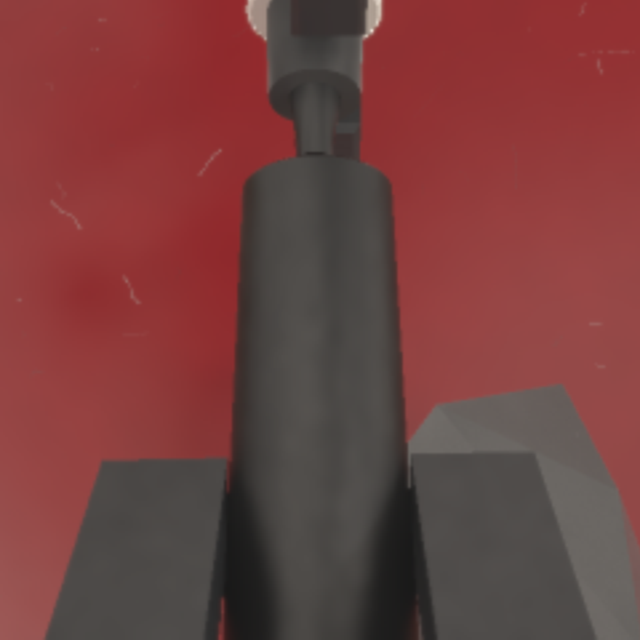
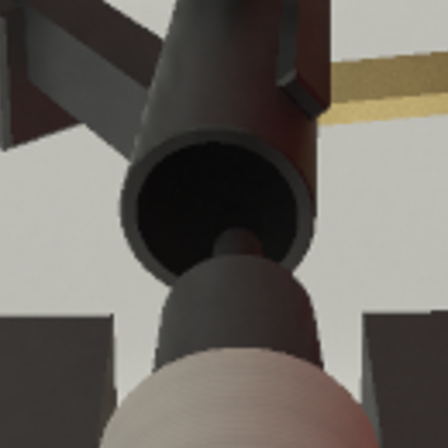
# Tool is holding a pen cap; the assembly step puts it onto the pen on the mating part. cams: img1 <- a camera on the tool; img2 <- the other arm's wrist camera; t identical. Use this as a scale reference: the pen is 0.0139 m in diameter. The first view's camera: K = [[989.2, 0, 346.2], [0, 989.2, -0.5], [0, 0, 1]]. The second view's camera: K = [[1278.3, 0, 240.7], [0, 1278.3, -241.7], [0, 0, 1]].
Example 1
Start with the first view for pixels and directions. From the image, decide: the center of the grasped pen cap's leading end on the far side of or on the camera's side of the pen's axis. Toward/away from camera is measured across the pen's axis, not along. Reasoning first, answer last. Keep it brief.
The first view: leading end at x=317, y=190, pen at x=315, y=160
The second view: leading end at x=216, y=215, pen at x=237, y=249
Let g be the gap along the axis, d the offset away from the first view's camera, and s the offset to the right in the first view
s ≈ 0.3 mm
In the first view it looks 3.6 mm out along the axis: 0.84 g + 0.55 d = 3.6
In the second view it looks -1.9 mm across the axis (right is positive): 1.0 d = -1.9
Solving: g = 5.5 mm, d = -1.9 mm
Answer: camera's side
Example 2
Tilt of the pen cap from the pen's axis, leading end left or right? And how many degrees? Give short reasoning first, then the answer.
Leading end at x=317, y=190
30 mm back along its center line: x=319, y=453
If it were straight, that would be at x=318, y=446
The difference has a component of 0.5 px right
At about 9.76 px/mm, that's 0.5 / 9.76 = 0.1 mm
Its tail end leans asin(0.1 / 30) = 0° that way
Answer: 0°
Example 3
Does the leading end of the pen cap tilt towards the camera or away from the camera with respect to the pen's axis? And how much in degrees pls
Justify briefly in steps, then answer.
If it were straight, the pen cap would be seen about 58° from end-on
It's seen about 63° from end-on
Its tail end leans 63 - 58 = 5° away from the camera, so its leading end points towards the camera
Answer: 5° towards
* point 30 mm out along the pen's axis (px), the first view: x=316, y=398
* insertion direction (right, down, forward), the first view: [-0.02, -0.74, 0.67]
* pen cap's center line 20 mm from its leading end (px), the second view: x=232, y=109
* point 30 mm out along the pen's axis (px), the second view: x=236, y=87
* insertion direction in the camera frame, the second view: [0.01, 0.22, -0.97]
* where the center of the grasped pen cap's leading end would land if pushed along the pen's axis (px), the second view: x=216, y=252
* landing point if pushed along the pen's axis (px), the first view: x=317, y=152
